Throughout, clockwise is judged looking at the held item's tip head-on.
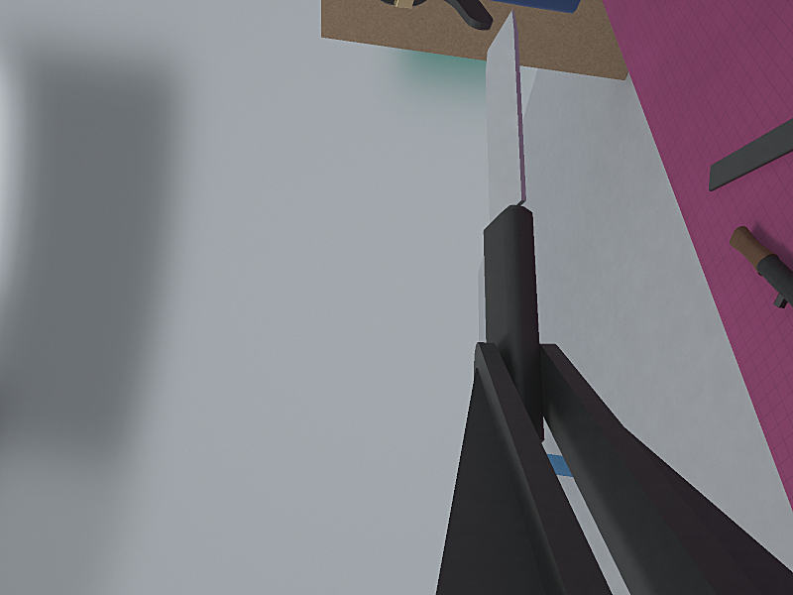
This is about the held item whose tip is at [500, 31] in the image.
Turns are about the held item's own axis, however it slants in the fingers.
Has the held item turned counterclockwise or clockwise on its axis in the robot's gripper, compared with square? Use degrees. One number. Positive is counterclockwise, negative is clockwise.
15.4
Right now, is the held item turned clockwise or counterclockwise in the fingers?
counterclockwise
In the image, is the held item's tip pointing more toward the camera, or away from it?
away
